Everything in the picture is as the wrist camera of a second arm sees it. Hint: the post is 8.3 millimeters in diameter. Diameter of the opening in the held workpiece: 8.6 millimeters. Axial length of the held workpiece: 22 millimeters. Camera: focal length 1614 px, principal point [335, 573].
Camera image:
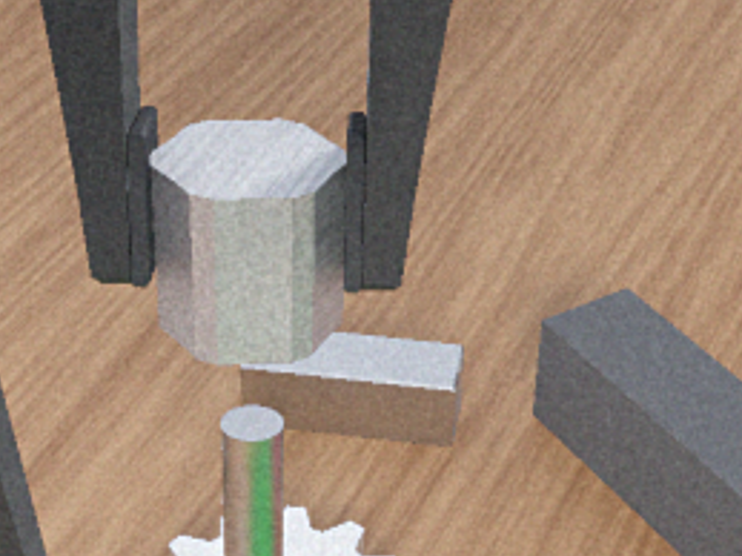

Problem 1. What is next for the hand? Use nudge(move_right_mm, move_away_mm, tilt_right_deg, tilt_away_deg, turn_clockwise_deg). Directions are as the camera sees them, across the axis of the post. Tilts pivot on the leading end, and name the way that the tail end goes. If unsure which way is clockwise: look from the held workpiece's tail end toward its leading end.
nudge(0.0, 0.0, 0, 0, 0)
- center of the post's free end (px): [251, 423]
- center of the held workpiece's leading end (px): [250, 320]
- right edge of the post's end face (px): [283, 422]
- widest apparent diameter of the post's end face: 63 px
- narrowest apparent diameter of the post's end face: 35 px
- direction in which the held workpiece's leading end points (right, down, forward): [-0.02, 0.78, 0.63]
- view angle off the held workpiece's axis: 60 deg
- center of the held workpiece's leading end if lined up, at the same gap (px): [250, 320]
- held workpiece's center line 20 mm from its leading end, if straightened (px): [248, 172]
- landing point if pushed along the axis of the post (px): [251, 423]
